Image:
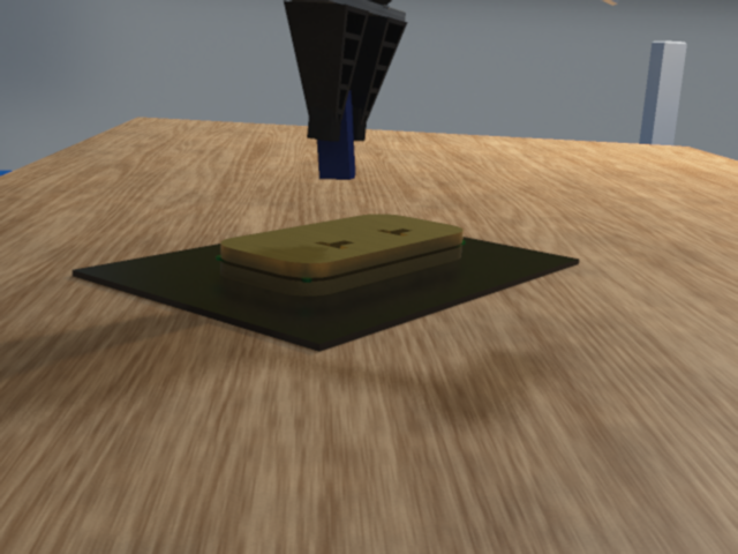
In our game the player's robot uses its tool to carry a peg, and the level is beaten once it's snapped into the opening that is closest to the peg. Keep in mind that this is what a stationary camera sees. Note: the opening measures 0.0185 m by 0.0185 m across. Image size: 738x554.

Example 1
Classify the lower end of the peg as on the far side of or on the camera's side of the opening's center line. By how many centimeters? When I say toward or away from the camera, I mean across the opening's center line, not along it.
Can't tell exactly from this view: probably between 0.20 cm to the camera's side and 1.10 cm to the far side. I'd look again from closer, or from another side.
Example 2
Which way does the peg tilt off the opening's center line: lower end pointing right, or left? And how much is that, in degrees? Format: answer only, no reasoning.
Right, 7°
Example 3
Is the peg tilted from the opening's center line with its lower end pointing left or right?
Right
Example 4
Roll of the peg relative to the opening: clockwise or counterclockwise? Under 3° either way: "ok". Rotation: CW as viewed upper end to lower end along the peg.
Counterclockwise
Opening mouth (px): (338, 243)
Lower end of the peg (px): (342, 177)
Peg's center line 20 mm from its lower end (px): (340, 138)
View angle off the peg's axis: 83°
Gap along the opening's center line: 3.50 cm
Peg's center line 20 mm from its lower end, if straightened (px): (344, 138)
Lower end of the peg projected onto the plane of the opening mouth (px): (339, 243)
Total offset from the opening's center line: 0.02 cm
